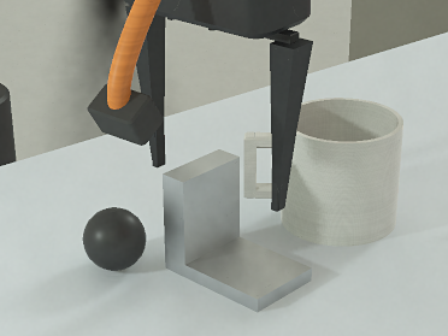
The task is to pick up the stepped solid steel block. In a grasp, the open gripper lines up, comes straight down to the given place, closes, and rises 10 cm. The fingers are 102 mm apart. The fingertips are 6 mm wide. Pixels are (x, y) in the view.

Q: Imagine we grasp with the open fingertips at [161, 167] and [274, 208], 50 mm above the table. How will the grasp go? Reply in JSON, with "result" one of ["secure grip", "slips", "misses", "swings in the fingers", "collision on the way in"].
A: {"result": "secure grip"}
